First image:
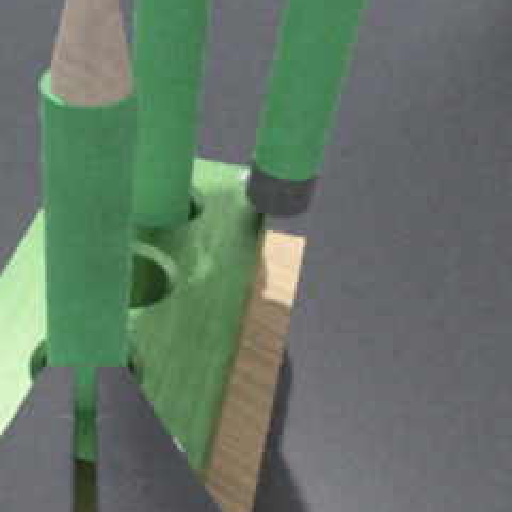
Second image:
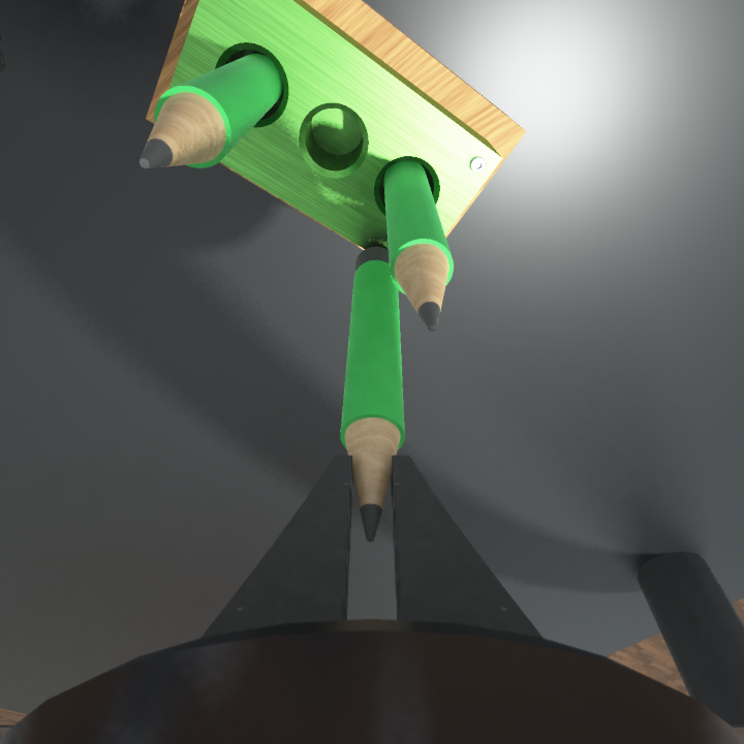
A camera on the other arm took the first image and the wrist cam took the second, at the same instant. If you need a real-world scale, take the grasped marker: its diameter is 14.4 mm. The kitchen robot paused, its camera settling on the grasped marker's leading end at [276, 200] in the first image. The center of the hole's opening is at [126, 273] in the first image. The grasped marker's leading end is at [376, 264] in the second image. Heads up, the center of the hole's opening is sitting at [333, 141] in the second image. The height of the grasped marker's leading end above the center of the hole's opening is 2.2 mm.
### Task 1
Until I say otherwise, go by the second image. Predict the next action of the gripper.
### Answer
Swing the grasped marker's rear end 4 deg towards the camera, pivoting on its leading end. Shift the grasped marker 16.5 mm left and 37.4 mm towards the camera. Then guide it straight in.
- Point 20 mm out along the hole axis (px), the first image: [130, 193]
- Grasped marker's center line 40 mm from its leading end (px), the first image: [317, 36]
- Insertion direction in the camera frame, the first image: [-0.01, 0.80, 0.60]
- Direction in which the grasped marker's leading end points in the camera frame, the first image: [-0.07, 0.80, 0.60]
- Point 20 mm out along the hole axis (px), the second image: [329, 158]
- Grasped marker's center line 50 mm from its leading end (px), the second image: [374, 354]
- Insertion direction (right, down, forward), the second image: [0.00, -0.60, 0.80]
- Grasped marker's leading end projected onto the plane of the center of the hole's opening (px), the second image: [376, 262]
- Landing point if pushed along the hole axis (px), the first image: [275, 208]
